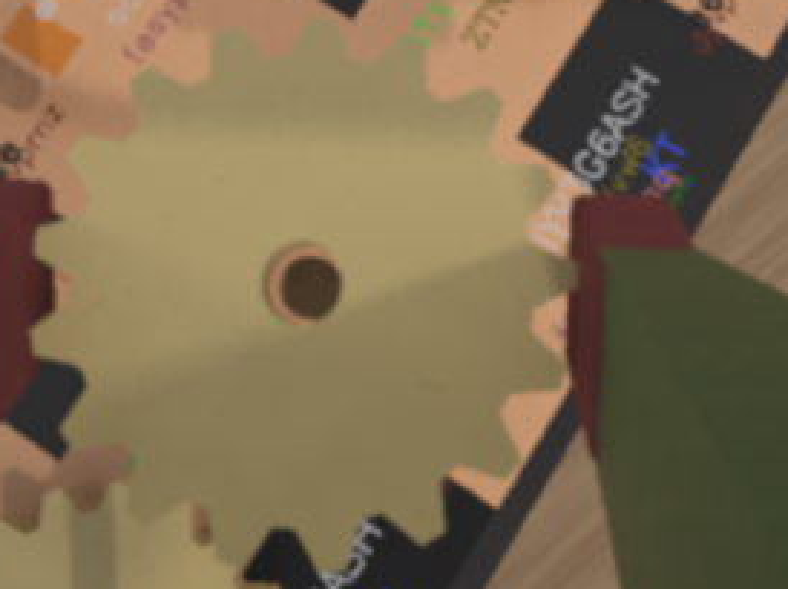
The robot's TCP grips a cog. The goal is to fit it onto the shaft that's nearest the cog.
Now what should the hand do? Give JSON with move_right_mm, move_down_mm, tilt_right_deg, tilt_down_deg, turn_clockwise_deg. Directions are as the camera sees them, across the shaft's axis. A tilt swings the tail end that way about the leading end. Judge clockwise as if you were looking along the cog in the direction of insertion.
{"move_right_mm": 0.0, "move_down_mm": 0.0, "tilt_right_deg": 0, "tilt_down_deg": 0, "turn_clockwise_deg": 0}
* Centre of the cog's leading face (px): (308, 286)
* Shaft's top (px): (310, 287)
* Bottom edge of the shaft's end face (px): (310, 318)
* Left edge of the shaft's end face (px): (279, 287)
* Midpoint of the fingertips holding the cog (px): (310, 271)
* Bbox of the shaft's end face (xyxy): [279, 255, 341, 318]
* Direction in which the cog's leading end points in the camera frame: [0.02, 0.22, 0.98]
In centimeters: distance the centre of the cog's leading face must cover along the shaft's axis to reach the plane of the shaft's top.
Unclear from nearly end-on: about 0.00 to 1.30 cm. A look from the side would settle it.
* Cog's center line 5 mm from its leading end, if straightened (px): (304, 283)
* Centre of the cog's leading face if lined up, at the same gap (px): (308, 286)
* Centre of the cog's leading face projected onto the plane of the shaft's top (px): (310, 287)
